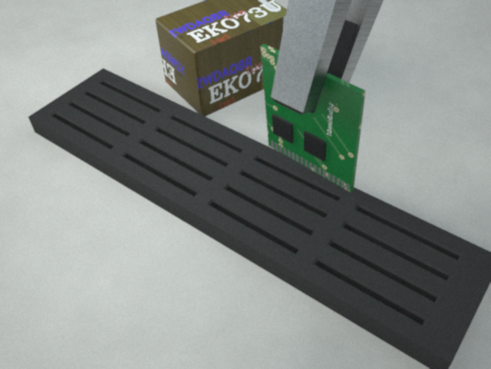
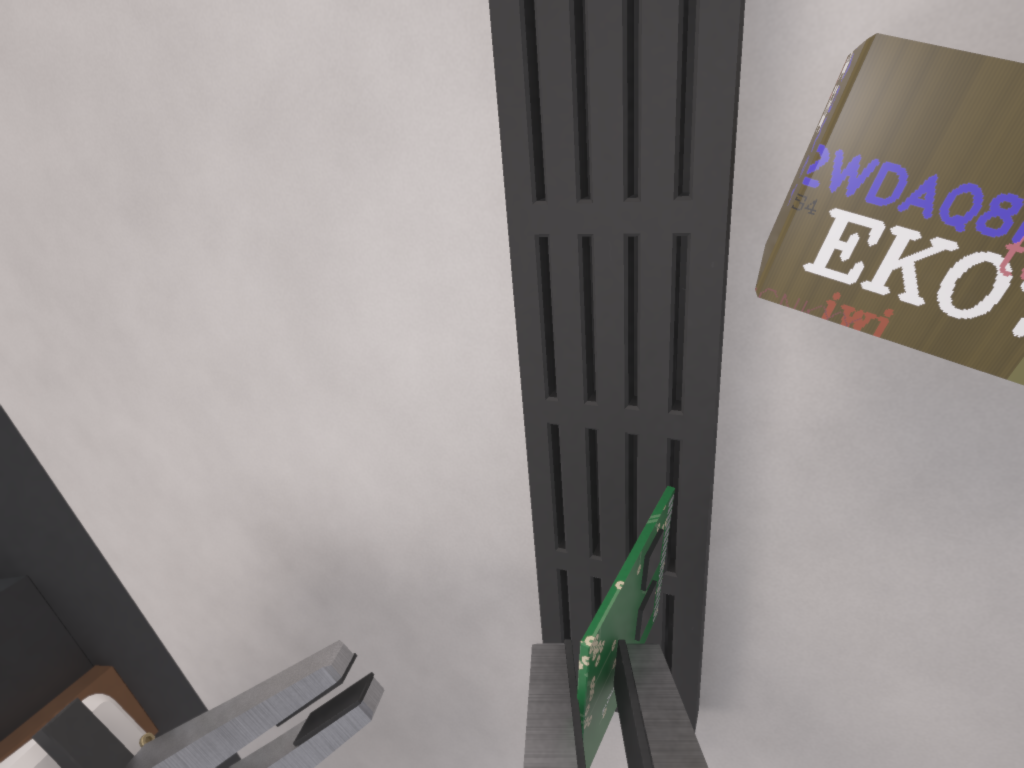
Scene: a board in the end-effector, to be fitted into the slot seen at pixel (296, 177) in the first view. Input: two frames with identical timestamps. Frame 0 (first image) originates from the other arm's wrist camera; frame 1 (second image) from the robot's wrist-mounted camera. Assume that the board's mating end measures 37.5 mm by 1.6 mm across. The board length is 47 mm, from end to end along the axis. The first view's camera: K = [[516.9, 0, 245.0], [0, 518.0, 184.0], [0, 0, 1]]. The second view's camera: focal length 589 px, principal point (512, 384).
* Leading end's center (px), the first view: (309, 167)
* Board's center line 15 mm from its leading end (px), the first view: (309, 139)
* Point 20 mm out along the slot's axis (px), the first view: (298, 138)
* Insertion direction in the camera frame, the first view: [0.03, 0.68, 0.73]
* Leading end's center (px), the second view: (662, 553)
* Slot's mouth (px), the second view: (672, 511)
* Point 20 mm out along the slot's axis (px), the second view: (655, 566)
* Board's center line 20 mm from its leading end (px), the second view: (632, 614)
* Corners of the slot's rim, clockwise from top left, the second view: (670, 440), (679, 442), (674, 574), (666, 572)
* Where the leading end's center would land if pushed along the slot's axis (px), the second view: (669, 529)
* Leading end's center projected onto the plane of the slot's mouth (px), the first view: (307, 183)
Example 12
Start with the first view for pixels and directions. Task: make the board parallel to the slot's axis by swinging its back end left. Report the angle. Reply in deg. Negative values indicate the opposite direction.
-3
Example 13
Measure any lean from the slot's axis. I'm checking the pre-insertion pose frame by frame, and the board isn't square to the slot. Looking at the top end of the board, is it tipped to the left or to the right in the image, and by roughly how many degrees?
To the left, about 3°
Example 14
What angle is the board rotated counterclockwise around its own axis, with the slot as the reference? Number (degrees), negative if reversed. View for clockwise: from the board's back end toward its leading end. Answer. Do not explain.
-5
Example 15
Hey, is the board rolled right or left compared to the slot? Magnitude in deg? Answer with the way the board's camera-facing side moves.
5° left
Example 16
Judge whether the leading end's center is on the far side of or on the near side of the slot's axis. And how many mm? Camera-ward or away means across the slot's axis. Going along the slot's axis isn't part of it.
3 mm to the near side
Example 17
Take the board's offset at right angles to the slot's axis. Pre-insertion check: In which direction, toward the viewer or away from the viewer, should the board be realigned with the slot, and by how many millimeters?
Away from the viewer, 3 mm
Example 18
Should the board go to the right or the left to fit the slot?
It should go to the left.
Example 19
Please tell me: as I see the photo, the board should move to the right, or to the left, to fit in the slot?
To the left
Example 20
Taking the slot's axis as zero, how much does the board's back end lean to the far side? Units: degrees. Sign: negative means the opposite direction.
-5
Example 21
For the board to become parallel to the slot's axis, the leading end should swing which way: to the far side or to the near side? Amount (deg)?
5° to the near side
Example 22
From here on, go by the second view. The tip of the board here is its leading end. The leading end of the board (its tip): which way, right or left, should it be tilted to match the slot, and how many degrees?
Left, 6°
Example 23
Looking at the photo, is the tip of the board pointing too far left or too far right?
It's pointing too far right.
